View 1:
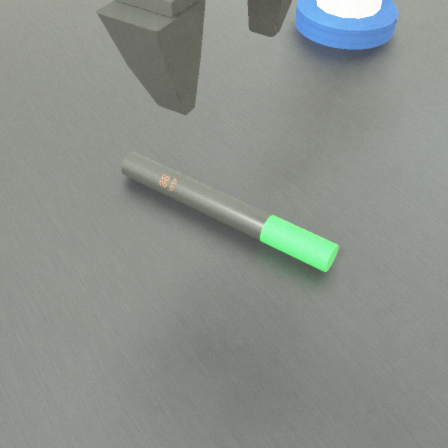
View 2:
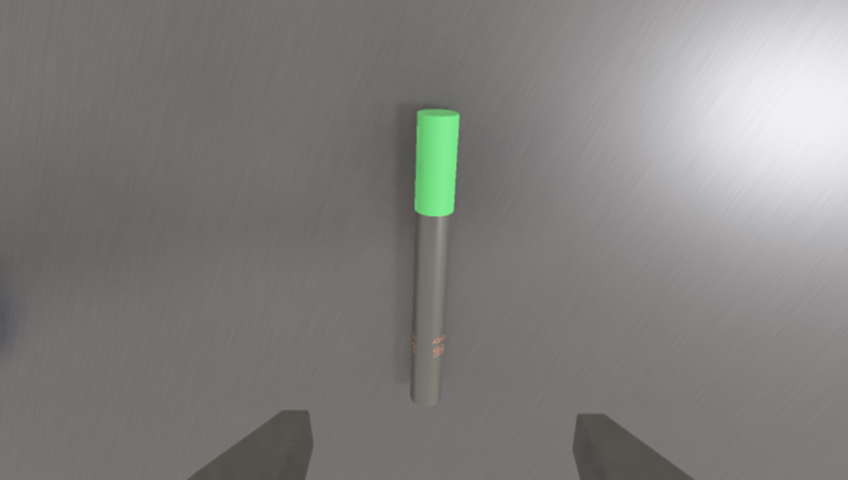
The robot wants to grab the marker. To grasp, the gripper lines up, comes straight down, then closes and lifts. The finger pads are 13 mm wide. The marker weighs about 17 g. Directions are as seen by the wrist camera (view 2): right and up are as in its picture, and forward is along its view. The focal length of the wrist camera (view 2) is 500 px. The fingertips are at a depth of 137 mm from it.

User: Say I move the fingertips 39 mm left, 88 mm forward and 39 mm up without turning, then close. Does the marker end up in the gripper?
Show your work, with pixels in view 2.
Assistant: Open fingertips: (269, 269) and (428, 269)
Their height above the table: 7 mm
Way in: a finger hits the marker at (431, 267).
Answer: No.

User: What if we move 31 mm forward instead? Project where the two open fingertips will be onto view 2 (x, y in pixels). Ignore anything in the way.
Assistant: (331, 393) and (546, 396)

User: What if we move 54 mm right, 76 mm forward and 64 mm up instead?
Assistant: (477, 212) and (648, 212)

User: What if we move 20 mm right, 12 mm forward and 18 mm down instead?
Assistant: (388, 473) and (630, 477)

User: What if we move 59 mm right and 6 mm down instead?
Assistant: (526, 448) and (793, 452)

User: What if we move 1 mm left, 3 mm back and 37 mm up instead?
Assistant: (304, 293) and (573, 294)
